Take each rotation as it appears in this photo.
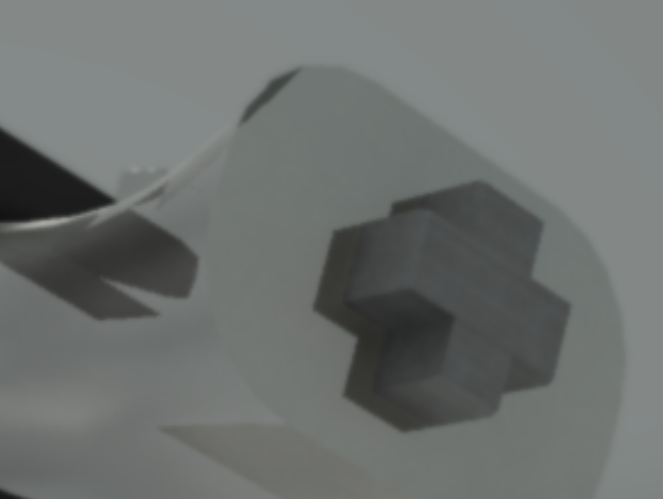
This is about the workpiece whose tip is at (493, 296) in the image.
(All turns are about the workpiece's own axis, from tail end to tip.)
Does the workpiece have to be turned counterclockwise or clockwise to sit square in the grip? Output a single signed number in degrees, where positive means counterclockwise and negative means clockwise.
-8.6

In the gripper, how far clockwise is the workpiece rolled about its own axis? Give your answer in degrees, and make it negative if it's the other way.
-8.6

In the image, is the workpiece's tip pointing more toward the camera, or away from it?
Toward
